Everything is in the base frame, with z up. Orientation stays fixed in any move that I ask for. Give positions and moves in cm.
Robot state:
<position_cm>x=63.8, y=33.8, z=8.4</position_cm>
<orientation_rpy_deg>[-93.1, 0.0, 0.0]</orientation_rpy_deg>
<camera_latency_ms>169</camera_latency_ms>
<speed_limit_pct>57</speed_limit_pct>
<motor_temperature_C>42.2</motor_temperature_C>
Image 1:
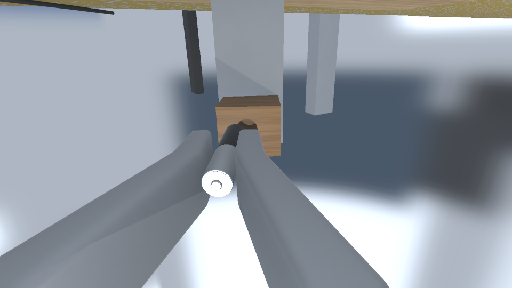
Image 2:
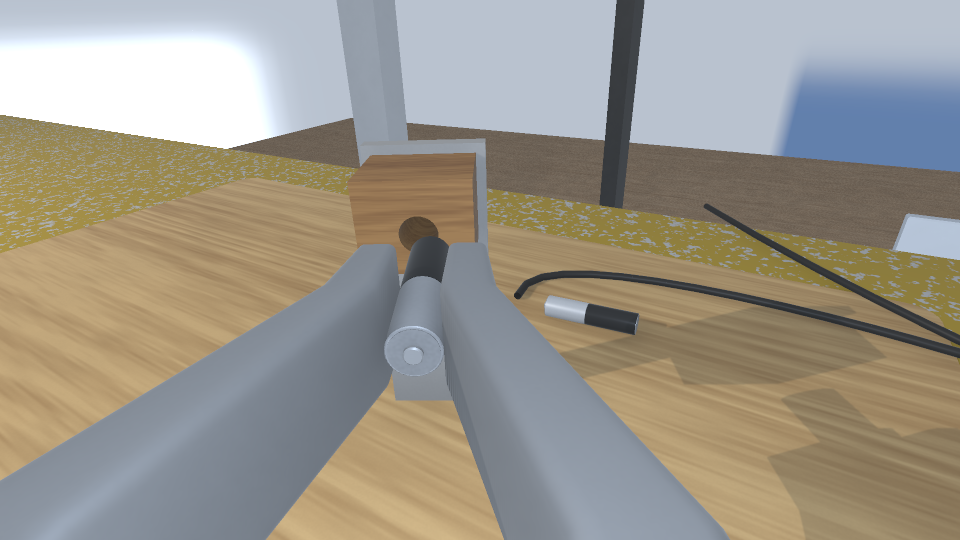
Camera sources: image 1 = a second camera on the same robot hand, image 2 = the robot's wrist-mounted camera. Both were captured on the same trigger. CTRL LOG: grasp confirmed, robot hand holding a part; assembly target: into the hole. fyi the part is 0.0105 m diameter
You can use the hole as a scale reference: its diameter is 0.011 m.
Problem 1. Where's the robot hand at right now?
x=63.8, y=33.8, z=8.4
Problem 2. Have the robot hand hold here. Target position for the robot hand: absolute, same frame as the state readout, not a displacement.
x=63.8, y=33.8, z=8.4
